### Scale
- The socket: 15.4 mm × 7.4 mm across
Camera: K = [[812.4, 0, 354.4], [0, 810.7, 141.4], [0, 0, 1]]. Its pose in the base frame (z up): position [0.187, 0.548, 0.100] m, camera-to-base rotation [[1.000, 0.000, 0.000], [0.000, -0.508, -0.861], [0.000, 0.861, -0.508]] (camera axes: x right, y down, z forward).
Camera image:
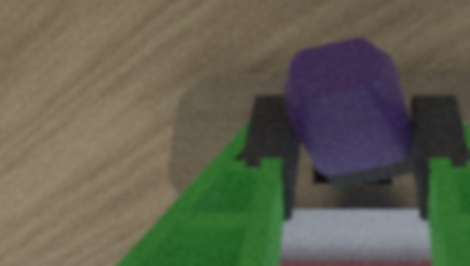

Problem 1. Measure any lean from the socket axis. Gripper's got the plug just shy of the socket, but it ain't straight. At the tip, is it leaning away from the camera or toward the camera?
Away

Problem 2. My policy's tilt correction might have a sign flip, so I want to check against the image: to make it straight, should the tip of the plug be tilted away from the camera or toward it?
The tip should be tilted toward the camera.

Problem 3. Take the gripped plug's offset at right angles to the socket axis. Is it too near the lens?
Yes

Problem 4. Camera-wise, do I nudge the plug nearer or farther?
farther

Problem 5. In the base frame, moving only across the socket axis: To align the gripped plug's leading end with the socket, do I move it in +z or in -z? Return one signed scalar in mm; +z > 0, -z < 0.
-3.2

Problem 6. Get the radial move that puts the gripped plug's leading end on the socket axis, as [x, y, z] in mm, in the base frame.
[-3.5, 0.0, -3.2]

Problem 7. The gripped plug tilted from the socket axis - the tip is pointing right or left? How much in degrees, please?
10.8° right

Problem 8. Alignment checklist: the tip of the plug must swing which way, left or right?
left

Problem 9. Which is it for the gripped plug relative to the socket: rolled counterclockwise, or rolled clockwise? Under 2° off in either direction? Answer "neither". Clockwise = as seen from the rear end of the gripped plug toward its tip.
Counterclockwise

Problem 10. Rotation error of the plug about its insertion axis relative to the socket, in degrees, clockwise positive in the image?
-7.1

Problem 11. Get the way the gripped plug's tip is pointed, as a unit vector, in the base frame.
[0.19, -0.98, -0.05]

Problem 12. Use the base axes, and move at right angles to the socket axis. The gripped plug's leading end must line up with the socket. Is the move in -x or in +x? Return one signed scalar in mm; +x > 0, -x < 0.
-3.5

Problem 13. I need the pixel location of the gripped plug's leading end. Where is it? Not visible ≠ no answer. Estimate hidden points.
[371, 164]

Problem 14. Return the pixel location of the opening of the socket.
[352, 167]

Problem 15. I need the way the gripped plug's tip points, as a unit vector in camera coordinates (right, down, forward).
[0.19, 0.46, 0.87]

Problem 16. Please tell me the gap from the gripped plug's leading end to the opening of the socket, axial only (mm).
7.0

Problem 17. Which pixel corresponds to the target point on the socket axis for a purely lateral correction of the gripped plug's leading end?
[352, 149]

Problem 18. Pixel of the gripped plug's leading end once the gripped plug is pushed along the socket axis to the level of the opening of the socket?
[370, 182]
